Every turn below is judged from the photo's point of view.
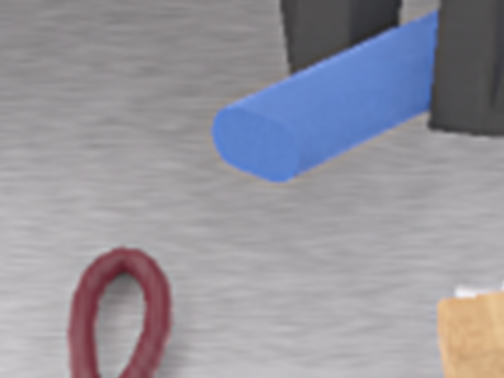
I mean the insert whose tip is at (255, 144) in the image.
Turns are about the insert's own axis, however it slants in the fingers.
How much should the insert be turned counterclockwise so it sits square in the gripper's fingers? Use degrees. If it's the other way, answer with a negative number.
13
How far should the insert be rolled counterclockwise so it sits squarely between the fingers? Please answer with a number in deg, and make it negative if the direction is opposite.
13
